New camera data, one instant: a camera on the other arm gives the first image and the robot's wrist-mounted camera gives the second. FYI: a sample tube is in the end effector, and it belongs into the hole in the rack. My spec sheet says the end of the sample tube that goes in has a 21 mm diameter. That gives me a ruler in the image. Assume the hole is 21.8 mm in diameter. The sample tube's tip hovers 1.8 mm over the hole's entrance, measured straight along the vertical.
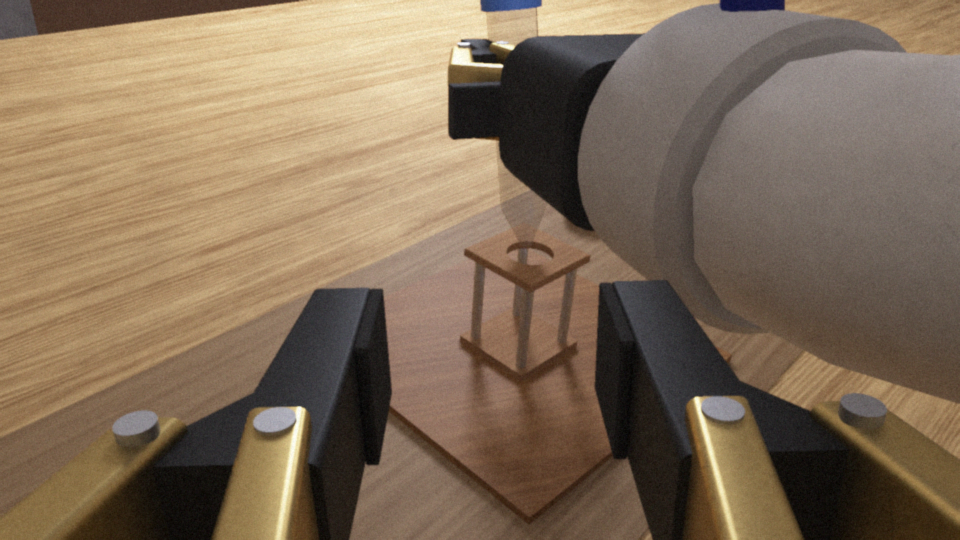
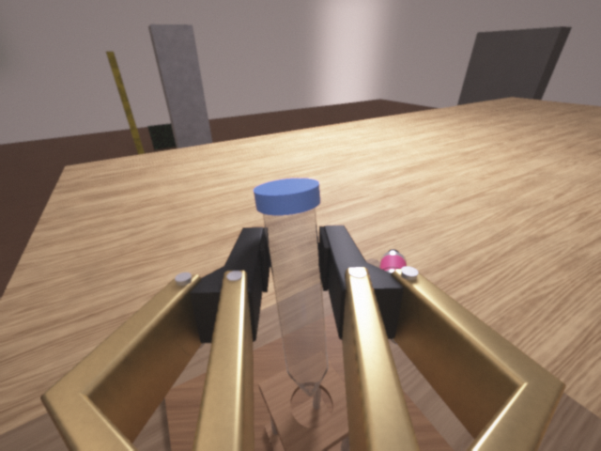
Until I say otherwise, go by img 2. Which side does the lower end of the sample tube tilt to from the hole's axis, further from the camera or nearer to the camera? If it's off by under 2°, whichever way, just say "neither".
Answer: nearer
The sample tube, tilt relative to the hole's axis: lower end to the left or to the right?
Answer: right
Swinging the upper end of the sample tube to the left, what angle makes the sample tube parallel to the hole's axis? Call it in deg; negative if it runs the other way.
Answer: -6
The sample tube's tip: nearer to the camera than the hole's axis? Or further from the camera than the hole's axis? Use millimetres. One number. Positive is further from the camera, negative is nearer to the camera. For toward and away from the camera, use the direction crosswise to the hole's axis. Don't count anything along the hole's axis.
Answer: 4.8
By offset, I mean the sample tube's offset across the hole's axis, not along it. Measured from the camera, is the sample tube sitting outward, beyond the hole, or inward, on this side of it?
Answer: Outward
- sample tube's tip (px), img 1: (526, 244)
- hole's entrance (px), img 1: (530, 252)
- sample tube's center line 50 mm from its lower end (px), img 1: (519, 137)
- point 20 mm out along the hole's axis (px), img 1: (534, 213)
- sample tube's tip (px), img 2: (310, 391)
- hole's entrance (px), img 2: (311, 403)
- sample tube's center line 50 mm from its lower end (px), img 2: (301, 315)
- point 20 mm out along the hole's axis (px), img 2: (312, 382)
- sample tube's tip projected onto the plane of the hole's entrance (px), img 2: (310, 393)
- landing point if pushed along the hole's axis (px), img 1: (525, 247)
